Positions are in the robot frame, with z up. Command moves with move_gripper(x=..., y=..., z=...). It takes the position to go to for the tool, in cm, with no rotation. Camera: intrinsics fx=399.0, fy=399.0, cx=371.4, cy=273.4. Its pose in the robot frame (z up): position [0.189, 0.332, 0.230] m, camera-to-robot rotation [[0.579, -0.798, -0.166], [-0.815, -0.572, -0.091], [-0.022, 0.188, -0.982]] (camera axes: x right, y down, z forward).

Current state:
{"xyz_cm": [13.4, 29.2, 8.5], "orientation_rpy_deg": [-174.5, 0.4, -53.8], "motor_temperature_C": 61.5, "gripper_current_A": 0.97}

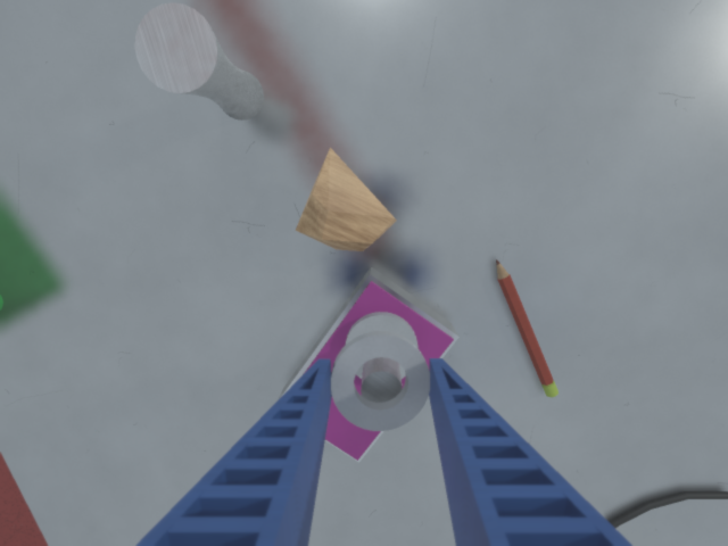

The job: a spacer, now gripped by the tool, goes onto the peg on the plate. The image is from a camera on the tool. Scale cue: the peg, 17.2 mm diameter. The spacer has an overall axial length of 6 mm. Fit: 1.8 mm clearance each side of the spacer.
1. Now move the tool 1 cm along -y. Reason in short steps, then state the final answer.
Now at [13.4, 29.2, 8.5]
Move by [0.0, -1.0, 0.0]
x: 13.4 + 0.0 = 13.4
y: 29.2 - 1.0 = 28.2
z: 8.5 + 0.0 = 8.5
Answer: move_gripper(x=13.4, y=28.2, z=8.5)
